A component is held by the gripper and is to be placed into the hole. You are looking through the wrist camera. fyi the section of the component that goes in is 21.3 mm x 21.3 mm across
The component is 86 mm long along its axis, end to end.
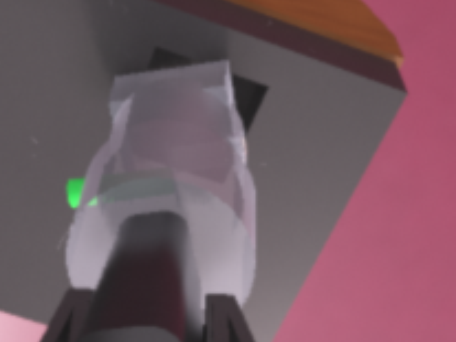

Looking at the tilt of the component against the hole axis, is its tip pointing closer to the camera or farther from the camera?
farther
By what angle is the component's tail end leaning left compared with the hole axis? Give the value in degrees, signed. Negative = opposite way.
3
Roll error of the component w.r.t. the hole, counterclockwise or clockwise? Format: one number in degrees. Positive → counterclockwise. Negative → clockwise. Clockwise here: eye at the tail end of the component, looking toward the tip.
31
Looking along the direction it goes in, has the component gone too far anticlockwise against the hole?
Yes
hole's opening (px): (190, 117)
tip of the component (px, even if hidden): (181, 117)
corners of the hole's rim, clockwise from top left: (155, 46), (269, 86), (223, 184), (114, 148)
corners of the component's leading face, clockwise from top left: (119, 76), (225, 61), (241, 157), (139, 170)
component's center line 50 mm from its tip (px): (161, 255)
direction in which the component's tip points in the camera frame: [0.08, -0.51, 0.85]
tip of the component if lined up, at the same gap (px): (190, 120)
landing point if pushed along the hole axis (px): (181, 115)
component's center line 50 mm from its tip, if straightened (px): (180, 264)
